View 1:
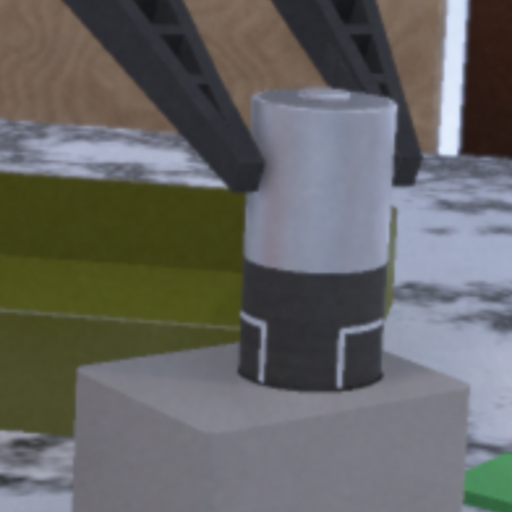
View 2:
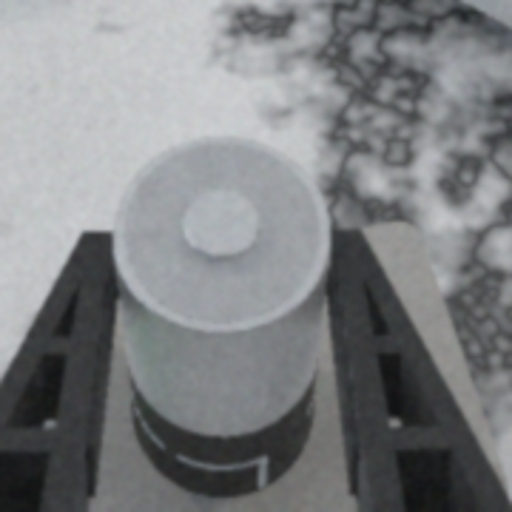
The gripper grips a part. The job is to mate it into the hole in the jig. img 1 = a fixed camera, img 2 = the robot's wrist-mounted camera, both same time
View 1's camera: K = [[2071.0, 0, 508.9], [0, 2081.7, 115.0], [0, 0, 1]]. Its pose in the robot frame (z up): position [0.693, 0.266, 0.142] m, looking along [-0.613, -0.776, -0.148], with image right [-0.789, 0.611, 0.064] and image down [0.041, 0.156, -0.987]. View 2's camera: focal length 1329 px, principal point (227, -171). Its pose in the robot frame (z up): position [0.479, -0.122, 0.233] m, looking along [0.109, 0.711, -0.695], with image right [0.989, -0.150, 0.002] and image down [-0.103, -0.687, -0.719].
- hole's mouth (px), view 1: (310, 371)
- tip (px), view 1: (309, 370)
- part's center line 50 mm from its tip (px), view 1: (324, 98)
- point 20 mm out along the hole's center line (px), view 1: (316, 264)
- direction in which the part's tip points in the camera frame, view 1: [-0.07, 0.99, 0.15]
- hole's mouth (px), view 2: (223, 401)
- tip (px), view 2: (223, 403)
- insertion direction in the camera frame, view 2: [0.00, 0.72, 0.69]
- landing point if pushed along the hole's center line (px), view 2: (223, 403)
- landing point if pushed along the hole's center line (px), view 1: (309, 371)

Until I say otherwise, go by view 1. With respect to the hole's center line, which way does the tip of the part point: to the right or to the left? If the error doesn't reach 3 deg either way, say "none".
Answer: none
